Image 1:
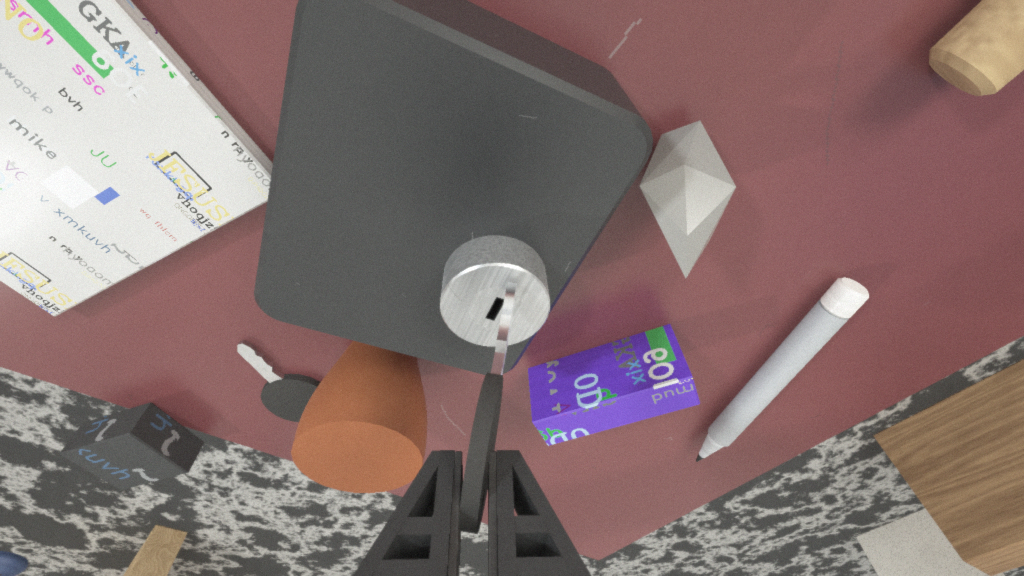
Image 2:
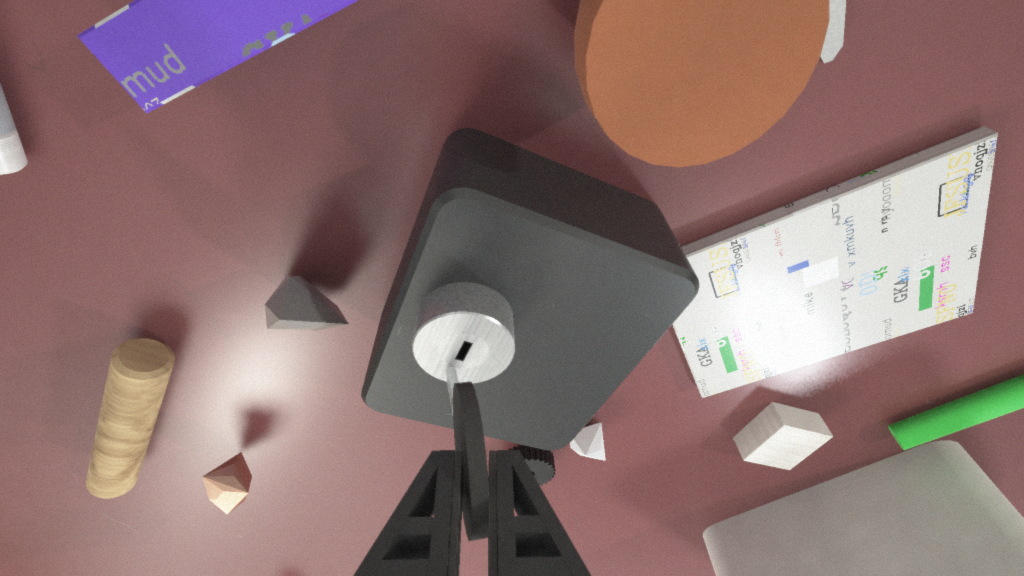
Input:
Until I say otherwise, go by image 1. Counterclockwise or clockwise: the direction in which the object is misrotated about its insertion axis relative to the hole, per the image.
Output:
counterclockwise

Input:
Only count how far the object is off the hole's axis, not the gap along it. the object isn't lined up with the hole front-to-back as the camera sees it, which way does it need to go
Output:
back, away from the camera

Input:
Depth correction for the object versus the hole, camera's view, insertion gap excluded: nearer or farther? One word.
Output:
farther

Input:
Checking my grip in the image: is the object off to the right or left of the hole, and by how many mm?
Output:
Right, 4.1 mm

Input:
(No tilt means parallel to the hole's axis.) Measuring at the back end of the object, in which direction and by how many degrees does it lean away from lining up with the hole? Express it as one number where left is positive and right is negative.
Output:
+11°

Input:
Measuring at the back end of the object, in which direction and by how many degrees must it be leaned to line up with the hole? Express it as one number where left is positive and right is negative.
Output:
-11°

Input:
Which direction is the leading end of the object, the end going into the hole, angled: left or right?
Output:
right

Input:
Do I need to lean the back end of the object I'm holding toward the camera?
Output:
Yes.

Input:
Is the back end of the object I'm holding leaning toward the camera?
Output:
No.

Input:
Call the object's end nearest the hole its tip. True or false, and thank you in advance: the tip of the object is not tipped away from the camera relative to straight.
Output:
True
